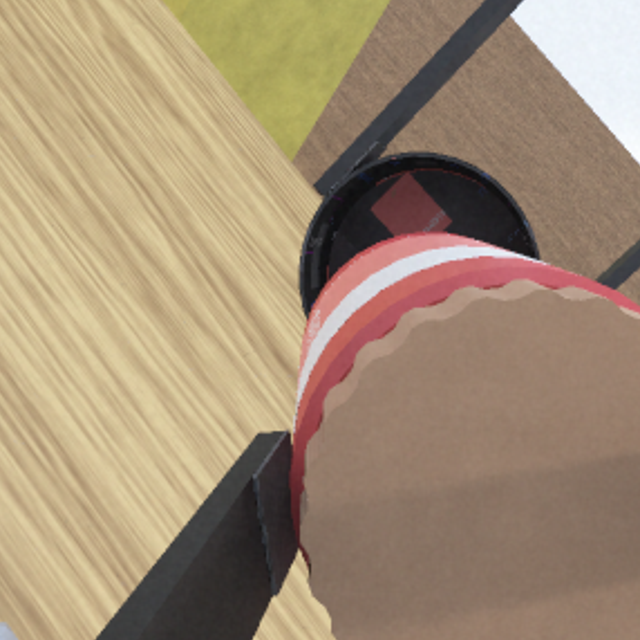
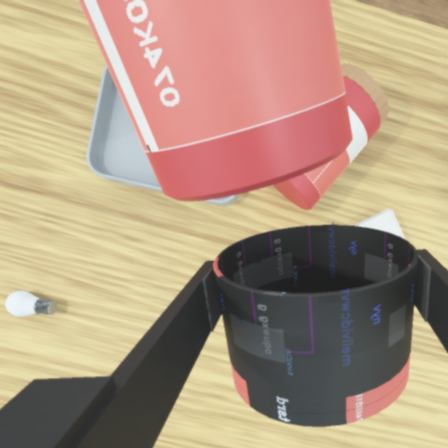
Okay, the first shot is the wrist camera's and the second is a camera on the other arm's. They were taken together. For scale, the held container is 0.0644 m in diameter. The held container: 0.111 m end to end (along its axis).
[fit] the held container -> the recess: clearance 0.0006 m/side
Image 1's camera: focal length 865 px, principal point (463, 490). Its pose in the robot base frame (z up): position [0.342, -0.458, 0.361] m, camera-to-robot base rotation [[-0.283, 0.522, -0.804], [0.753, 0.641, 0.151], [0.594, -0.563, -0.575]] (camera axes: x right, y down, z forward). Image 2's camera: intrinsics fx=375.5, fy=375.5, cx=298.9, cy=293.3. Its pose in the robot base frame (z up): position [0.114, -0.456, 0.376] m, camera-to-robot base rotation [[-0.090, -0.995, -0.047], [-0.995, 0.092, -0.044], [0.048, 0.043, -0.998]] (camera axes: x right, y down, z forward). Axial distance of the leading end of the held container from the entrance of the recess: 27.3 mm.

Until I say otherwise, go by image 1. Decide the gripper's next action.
Tilt the held container's tail end 11° left and 4° up in the image, pivoting on its leading end. Shift the held container 4 mm left and 19 mm up in the image. Then guide it straight in.
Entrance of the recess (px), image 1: (419, 282)
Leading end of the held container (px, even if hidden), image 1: (429, 364)
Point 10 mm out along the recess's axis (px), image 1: (416, 283)
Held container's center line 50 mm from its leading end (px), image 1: (460, 412)
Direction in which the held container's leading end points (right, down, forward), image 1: [-0.16, -0.33, 0.93]
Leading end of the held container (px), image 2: (258, 167)
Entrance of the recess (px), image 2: (314, 251)
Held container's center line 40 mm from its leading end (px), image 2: (216, 25)
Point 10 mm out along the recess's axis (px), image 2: (312, 222)
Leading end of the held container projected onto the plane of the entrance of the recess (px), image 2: (267, 244)
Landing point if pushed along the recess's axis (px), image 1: (436, 352)
